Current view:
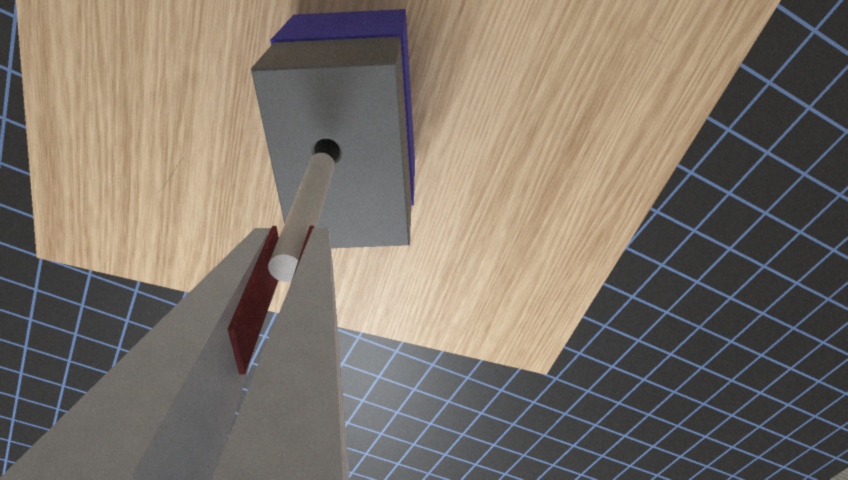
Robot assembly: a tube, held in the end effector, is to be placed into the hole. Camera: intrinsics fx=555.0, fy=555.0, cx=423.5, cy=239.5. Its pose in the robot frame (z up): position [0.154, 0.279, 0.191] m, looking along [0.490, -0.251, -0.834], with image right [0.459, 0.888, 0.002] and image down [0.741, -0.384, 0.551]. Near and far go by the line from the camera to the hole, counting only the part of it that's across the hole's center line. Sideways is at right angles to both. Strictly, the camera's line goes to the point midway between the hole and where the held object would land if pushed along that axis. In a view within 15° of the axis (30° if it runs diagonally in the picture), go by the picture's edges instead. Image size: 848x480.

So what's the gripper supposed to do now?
It's lined up and straight, so guide it straight in.
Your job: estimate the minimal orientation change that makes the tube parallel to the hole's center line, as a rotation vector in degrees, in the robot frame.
[0, 0, 0]
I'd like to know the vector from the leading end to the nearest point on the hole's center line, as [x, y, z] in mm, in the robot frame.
[0.0, 0.1, 0.0]
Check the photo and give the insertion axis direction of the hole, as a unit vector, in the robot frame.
[0.00, 0.00, -1.00]
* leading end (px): (322, 163)
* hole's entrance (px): (326, 151)
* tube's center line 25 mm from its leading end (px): (310, 198)
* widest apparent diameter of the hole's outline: 27 px
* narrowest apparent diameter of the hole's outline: 23 px
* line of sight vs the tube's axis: 27 degrees
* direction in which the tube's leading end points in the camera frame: [0.00, -0.55, 0.84]
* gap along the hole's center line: 9.6 mm
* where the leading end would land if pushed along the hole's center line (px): (326, 151)
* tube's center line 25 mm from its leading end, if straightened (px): (310, 198)
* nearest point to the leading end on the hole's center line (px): (322, 163)
